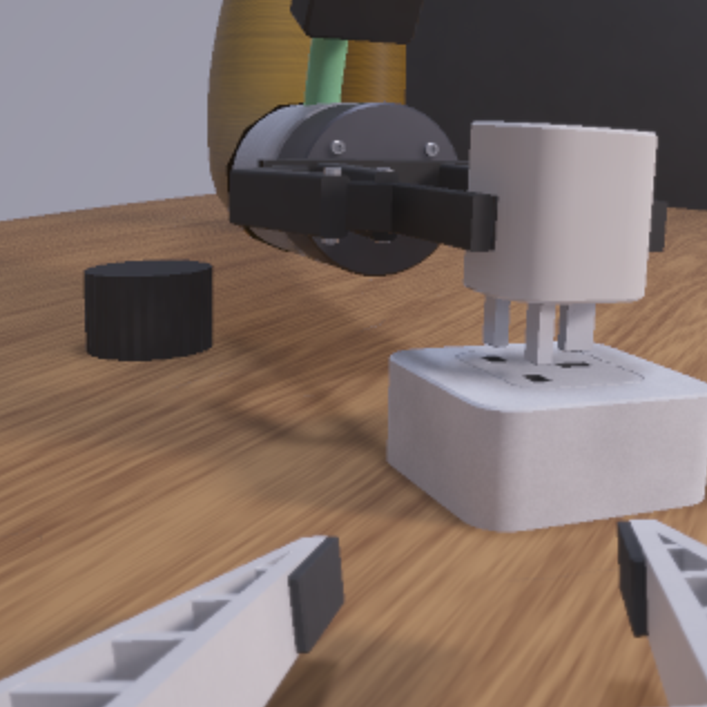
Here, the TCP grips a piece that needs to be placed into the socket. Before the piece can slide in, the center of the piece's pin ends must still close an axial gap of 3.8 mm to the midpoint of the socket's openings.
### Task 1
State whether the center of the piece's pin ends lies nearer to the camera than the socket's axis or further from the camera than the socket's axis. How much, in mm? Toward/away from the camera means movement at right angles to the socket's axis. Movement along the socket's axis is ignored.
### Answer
Hard to tell from this view: somewhere between 4 mm nearer and 7 mm further. I'd look again from closer, or from another side.

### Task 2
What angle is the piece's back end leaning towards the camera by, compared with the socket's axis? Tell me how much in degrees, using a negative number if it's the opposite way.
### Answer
0

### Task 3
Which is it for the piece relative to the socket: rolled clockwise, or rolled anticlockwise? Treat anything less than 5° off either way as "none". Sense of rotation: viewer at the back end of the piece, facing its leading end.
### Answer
none

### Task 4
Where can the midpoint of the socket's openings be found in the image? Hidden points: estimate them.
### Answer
[548, 366]

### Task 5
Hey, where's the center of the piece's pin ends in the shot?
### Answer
[549, 352]

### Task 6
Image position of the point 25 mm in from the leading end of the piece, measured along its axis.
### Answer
[555, 252]

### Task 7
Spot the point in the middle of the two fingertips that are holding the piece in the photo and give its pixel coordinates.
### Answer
[574, 224]

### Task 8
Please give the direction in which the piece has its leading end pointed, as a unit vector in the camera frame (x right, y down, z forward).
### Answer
[-0.07, 0.94, 0.34]

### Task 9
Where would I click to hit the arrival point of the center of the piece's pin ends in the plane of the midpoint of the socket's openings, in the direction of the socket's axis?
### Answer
[548, 366]

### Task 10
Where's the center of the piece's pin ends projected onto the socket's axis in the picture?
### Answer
[549, 351]
